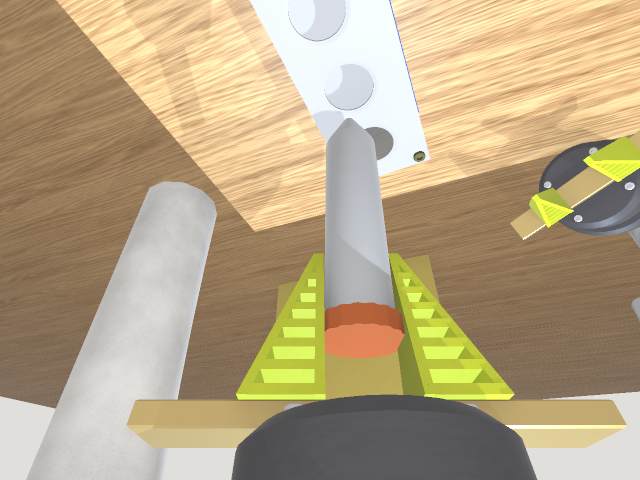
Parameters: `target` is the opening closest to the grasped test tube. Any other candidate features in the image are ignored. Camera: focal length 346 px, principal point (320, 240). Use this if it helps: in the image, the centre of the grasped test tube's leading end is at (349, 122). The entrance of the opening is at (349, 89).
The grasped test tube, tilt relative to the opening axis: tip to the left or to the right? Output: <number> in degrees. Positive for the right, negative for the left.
1.1

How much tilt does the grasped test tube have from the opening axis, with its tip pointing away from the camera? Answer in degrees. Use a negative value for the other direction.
0.2

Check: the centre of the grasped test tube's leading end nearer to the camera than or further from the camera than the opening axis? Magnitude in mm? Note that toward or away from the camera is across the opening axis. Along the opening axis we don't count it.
7.6 mm further

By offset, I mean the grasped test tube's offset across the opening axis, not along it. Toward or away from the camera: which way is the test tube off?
Away from the camera
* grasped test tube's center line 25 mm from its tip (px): (350, 156)
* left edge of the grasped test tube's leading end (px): (343, 123)
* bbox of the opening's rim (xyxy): [324, 64, 373, 111]
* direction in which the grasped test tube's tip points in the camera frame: [0.02, -0.79, 0.61]
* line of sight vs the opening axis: 29.4°
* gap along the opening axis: 16.3 mm
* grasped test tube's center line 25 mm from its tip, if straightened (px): (351, 156)
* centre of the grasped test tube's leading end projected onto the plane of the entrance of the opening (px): (347, 104)
